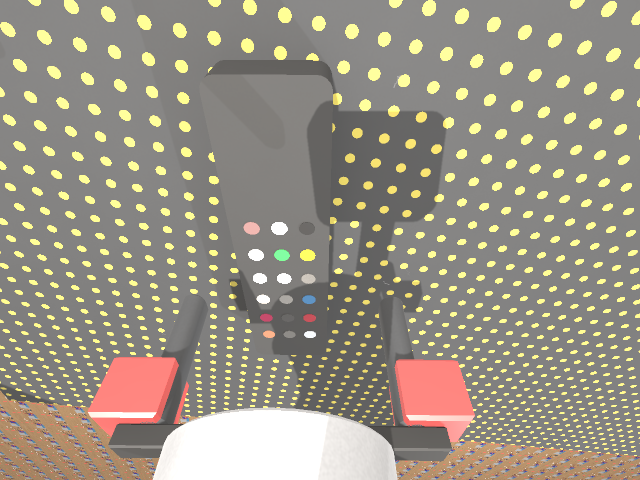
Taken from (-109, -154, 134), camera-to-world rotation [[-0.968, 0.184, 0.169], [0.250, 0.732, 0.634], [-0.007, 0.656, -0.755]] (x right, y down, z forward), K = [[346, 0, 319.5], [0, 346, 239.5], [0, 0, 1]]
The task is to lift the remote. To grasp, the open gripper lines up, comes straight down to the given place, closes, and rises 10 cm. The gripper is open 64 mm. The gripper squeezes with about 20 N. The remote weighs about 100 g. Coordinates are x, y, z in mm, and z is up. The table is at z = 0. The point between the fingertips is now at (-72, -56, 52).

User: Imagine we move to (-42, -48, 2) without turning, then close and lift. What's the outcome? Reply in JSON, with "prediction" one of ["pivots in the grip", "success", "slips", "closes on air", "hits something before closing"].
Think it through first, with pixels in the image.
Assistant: Open fingertips: (186, 244) and (309, 245)
Their height above the table: 2 mm
Way in: a finger hits the remote at (311, 263).
Answer: {"prediction": "hits something before closing"}

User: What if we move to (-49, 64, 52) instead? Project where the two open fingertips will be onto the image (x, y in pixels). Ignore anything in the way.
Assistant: (262, 431) and (367, 432)

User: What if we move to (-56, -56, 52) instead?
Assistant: (169, 309) and (337, 311)

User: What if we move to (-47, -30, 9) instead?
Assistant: (206, 276) and (327, 277)

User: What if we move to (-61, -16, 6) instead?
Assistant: (243, 284) and (358, 285)

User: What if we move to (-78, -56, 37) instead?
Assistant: (229, 271) and (387, 273)

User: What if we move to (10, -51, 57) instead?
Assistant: (29, 351) and (183, 353)
